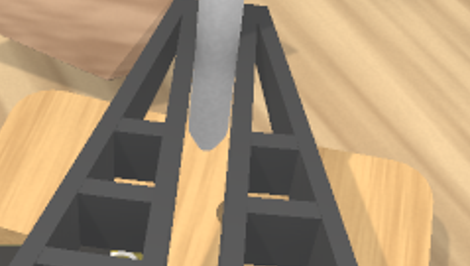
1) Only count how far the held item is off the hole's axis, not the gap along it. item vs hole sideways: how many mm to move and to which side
6.2 mm, right
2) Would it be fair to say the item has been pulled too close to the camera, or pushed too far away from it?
pulled
